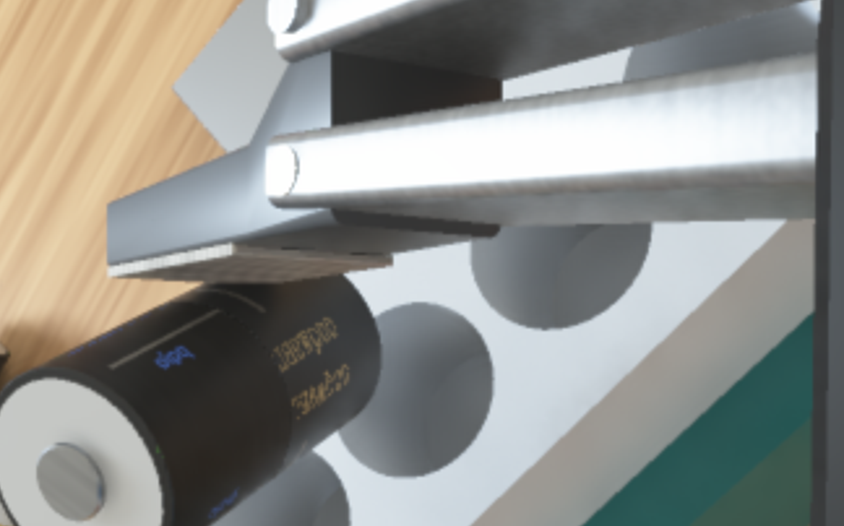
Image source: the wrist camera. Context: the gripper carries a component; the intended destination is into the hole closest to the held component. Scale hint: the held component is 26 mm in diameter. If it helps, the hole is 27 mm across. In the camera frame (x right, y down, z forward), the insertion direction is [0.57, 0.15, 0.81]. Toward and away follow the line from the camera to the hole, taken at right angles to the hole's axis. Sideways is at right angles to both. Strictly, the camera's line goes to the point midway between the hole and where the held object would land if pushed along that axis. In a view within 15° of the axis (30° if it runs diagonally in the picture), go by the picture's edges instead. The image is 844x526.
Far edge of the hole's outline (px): (339, 359)
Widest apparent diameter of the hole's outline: 180 px
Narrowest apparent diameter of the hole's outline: 157 px
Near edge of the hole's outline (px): (485, 421)
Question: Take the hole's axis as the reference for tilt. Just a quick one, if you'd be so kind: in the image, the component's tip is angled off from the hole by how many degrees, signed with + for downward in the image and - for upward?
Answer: -28°
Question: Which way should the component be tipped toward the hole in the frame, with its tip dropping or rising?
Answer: dropping
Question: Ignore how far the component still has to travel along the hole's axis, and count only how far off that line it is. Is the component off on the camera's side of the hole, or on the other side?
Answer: the other side
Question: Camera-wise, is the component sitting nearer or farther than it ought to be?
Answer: farther
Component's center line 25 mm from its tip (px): (198, 403)
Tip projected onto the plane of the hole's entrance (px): (383, 379)
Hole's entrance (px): (409, 389)
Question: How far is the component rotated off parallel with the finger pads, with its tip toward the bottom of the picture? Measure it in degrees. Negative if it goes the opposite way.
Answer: -20
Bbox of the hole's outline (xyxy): [331, 302, 493, 477]
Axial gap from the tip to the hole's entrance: 26 mm
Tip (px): (297, 342)
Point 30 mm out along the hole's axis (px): (308, 346)
